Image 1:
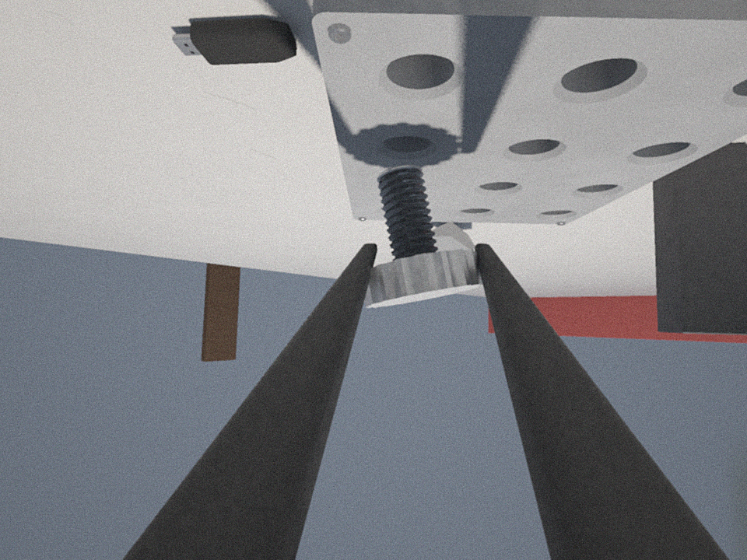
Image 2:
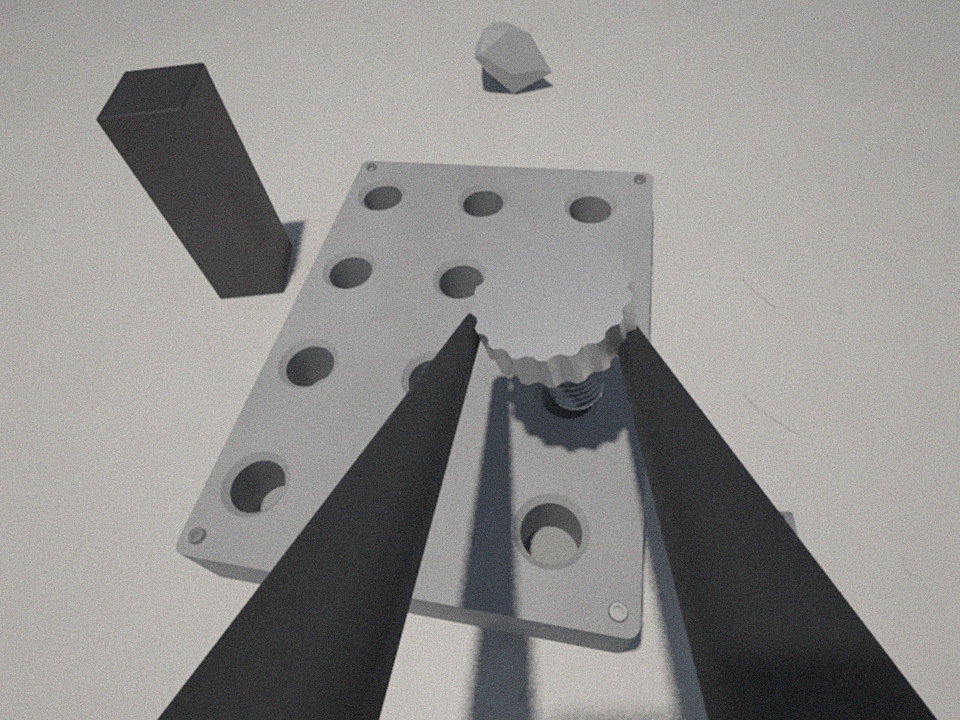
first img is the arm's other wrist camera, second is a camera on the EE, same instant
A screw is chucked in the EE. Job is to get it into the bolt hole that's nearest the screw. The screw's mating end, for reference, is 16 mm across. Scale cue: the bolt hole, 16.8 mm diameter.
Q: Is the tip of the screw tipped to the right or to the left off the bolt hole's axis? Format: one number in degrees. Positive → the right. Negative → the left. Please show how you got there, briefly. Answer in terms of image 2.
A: Tip at (577, 387)
30 mm back along its center line: (558, 325)
If it were straight, that would be at (583, 323)
The difference has a component of 24.7 px to the left
At about 4.04 px/mm, that's 24.7 / 4.04 = 6.1 mm
Its rear end leans asin(6.1 / 30) = 12° that way, so its tip points to the right
Answer: 12
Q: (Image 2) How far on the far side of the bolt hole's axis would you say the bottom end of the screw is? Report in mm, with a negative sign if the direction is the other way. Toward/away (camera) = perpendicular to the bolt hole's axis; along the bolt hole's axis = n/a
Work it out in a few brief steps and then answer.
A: Image 2: tip at (577, 387), bolt hole at (567, 392)
Image 1: tip at (399, 173), bolt hole at (407, 148)
Let g be the gap along the axis, d the offset away from image 2's camera, and s the offset to the right in image 2
s ≈ 2.7 mm
In image 2 it looks 1.5 mm out along the axis: 0.53 g + 0.85 d - 0.01 s = 1.5
In image 1 it looks 7.9 mm out along the axis: 0.93 g + 0.37 d - 0.01 s = 7.9
Solving: g = 10.4 mm, d = -4.7 mm
Answer: -4.7
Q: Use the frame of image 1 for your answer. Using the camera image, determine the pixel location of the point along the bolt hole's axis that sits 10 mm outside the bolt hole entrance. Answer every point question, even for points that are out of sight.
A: (406, 176)
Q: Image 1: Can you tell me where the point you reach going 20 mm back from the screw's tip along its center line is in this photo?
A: (410, 230)
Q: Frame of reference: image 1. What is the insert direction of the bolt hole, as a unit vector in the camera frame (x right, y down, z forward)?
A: [0.02, -1.00, 0.09]
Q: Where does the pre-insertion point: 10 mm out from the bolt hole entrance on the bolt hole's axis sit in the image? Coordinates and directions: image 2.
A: (569, 374)
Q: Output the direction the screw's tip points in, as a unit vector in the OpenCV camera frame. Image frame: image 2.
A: [0.29, 0.56, 0.77]
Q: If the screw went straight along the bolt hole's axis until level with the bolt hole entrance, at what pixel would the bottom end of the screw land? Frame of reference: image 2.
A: (575, 406)
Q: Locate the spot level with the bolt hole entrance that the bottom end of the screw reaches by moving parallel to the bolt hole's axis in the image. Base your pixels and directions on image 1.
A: (399, 143)
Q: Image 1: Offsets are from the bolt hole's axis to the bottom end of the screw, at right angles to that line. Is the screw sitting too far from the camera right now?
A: No
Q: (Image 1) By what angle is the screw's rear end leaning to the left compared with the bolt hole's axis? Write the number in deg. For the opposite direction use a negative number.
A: -12
